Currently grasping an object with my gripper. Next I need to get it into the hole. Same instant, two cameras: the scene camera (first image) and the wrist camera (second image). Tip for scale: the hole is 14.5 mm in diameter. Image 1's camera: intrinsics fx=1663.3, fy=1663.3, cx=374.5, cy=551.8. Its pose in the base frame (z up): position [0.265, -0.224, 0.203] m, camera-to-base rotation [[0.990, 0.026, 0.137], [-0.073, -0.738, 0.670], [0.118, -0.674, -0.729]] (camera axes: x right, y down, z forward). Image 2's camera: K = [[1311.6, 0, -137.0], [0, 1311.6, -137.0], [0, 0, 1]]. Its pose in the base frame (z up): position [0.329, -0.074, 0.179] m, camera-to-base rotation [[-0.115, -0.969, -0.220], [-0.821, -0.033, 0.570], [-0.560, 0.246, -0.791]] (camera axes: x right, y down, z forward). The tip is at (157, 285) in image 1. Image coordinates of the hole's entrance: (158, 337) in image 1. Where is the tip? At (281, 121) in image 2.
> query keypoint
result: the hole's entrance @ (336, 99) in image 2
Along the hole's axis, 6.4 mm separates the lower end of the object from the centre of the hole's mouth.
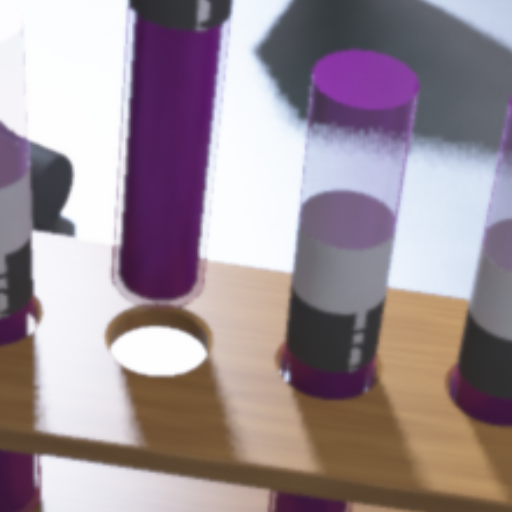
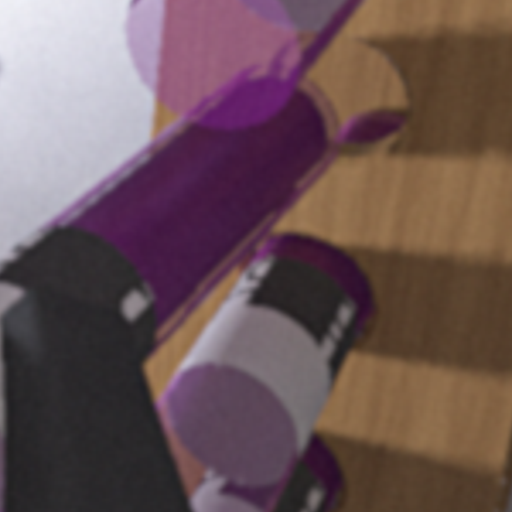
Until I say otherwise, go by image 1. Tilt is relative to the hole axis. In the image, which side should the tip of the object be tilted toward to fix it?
Right

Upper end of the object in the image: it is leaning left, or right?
right

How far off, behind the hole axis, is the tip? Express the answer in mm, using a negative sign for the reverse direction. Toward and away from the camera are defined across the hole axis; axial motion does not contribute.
4.1

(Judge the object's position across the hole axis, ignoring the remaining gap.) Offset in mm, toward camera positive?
-4.1 mm

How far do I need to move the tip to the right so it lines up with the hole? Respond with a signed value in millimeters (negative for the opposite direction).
0.5

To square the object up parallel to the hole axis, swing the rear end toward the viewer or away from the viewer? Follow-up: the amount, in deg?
4° toward
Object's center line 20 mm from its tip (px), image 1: (167, 163)
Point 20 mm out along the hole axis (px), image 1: (162, 225)
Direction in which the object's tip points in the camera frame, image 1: [-0.16, 0.73, 0.67]
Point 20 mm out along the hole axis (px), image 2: (279, 179)
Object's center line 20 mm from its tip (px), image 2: (201, 194)
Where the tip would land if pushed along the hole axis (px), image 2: (299, 98)
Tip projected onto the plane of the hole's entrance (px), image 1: (156, 319)

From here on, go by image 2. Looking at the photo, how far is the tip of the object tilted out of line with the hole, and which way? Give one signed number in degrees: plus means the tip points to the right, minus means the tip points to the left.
5°

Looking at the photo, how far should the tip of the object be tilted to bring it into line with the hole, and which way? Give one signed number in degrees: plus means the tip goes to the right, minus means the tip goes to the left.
-5°
